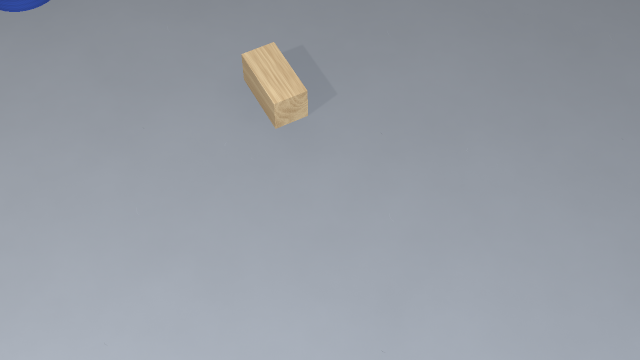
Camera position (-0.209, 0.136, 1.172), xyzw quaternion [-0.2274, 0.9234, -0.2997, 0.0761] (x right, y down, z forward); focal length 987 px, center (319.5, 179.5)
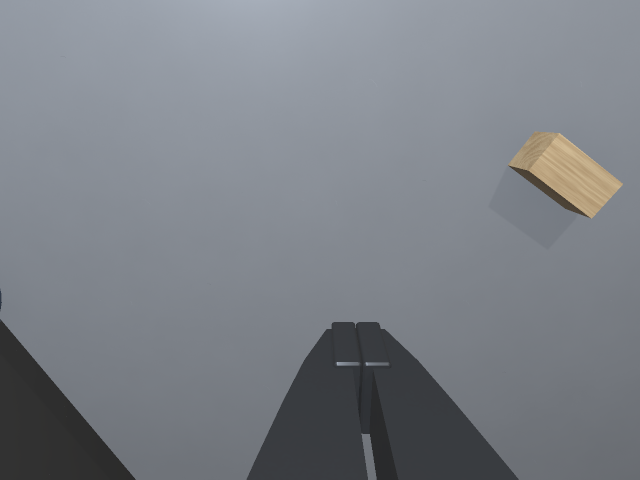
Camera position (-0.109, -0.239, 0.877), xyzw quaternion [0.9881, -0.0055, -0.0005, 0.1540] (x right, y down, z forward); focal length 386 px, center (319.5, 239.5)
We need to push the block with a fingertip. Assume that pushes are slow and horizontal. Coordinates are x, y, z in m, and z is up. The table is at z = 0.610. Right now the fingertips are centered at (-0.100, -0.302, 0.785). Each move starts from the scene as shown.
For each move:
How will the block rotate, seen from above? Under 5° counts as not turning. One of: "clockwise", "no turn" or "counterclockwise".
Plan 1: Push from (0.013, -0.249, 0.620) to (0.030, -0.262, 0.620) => no turn
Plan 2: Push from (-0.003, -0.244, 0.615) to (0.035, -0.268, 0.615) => no turn
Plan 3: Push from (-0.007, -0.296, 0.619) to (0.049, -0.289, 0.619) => counterclockwise
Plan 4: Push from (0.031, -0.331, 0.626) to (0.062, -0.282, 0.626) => counterclockwise
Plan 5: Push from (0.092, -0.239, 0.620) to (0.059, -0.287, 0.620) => clockwise
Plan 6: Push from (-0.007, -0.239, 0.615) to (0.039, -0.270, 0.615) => no turn
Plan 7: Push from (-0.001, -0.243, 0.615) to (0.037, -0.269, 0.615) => no turn
